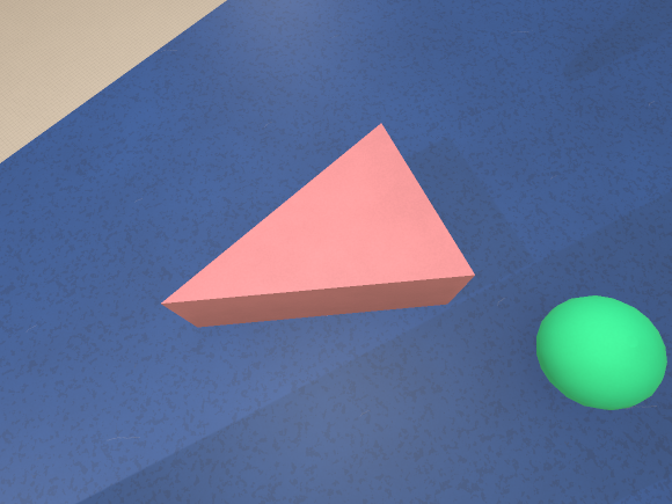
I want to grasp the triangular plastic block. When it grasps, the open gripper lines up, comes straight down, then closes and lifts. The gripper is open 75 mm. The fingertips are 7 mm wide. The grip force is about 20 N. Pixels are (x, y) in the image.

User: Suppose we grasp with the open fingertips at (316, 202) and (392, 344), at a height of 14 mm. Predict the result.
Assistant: It's held firmly, and lifts cleanly.
